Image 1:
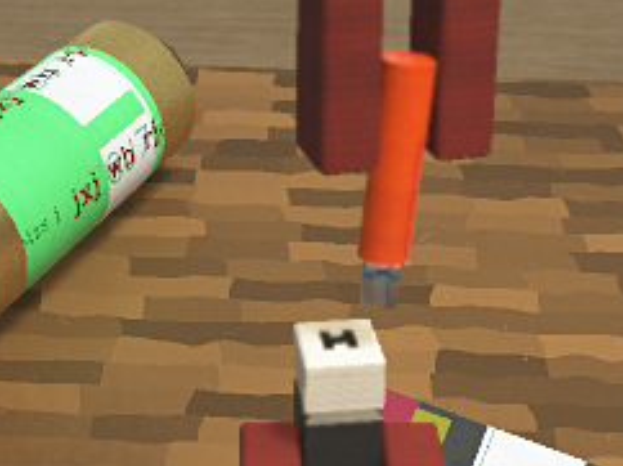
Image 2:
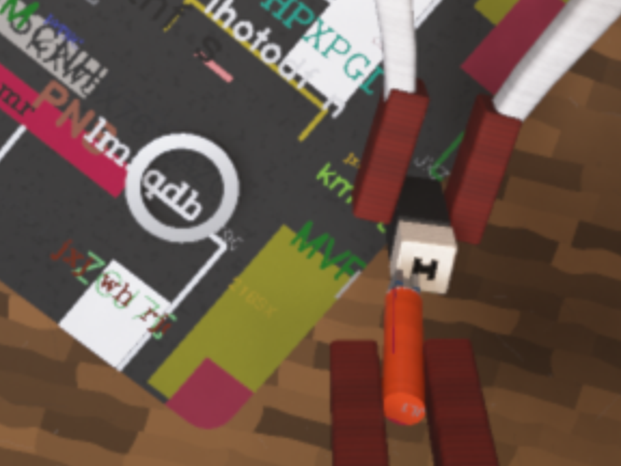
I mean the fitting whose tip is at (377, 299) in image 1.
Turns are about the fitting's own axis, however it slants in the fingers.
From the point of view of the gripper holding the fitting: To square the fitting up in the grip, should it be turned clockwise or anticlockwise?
Anticlockwise

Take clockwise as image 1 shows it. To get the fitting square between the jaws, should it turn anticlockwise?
Yes

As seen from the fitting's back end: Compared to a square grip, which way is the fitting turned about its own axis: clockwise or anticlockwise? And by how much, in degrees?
Clockwise, 20°

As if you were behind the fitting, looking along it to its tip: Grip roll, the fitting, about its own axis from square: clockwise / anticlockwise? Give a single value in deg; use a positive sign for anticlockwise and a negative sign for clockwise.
-20
